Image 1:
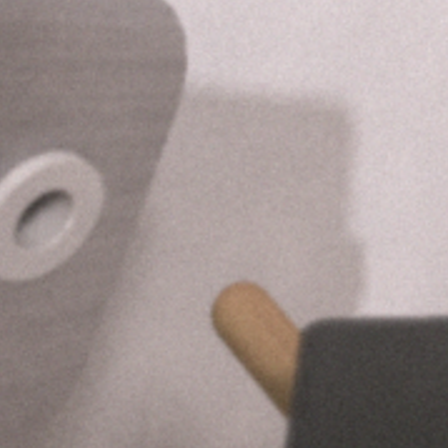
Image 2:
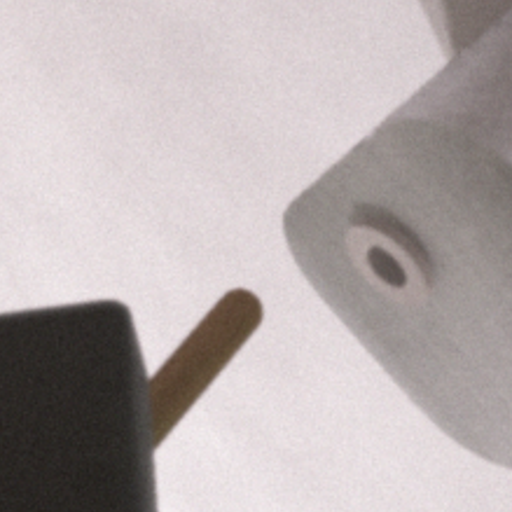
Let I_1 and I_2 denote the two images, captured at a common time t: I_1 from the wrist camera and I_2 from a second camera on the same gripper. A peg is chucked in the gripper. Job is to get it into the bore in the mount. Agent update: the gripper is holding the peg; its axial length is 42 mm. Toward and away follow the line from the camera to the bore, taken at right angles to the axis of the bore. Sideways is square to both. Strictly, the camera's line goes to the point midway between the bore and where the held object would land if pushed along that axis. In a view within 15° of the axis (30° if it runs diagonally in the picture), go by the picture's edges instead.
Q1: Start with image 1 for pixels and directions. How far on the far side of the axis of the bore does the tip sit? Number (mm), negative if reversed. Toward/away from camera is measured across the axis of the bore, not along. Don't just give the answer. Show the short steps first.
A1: Image 1: tip at (225, 293), bore at (46, 220)
Image 2: tip at (252, 296), bore at (385, 266)
Let g be the gap along the axis, d the offset away from image 1's camera, and s the offset downward in image 1
s ≈ -3.4 mm
In image 1 it looks 11.9 mm out along the axis: 0.76 g + 0.65 d + 0.02 s = 11.9
In image 2 it looks 10.0 mm out along the axis: 0.88 g - 0.31 d - 0.37 s = 10.0
Solving: g = 11.6 mm, d = 4.8 mm
So: 4.8

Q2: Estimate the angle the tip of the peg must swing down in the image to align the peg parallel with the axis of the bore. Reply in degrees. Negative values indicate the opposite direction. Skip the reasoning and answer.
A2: 9

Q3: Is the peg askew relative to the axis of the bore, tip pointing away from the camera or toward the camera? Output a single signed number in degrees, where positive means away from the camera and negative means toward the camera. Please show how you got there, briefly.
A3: If it were straight, the peg would be seen about 57° from end-on
It's seen about 57° from end-on
Its rear end leans 57 - 57 = 0°
So: 0
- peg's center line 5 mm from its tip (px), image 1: (268, 344)
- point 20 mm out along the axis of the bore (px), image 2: (233, 413)
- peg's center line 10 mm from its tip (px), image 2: (185, 376)
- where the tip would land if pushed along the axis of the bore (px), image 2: (339, 217)
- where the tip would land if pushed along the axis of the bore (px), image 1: (116, 208)
